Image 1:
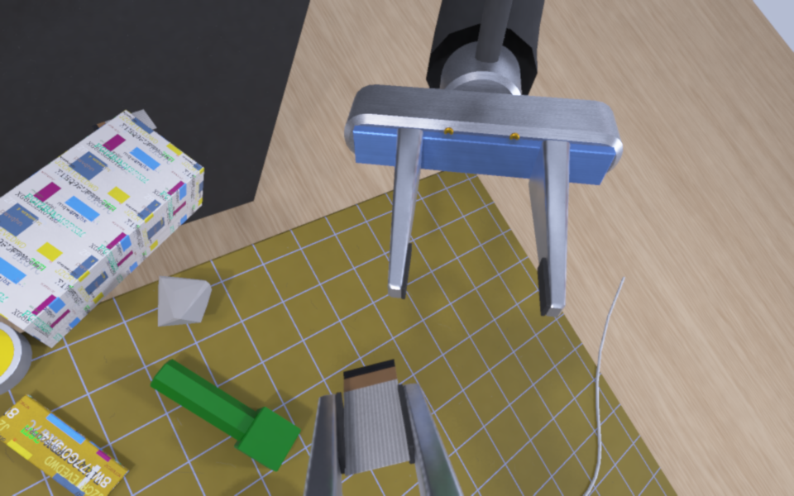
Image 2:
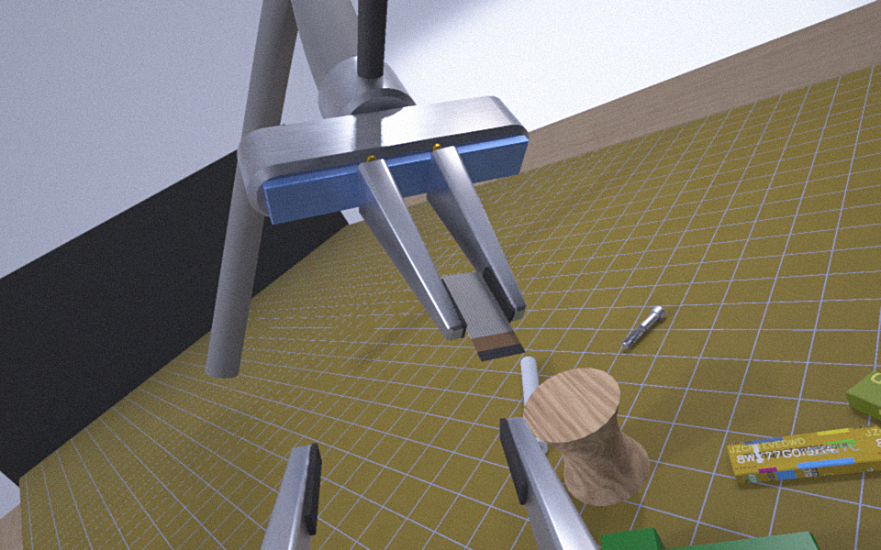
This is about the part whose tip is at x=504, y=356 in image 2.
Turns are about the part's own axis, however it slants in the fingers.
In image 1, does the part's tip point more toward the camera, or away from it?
away

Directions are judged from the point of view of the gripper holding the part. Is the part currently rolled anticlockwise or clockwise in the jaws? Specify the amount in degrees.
10.8 degrees anticlockwise
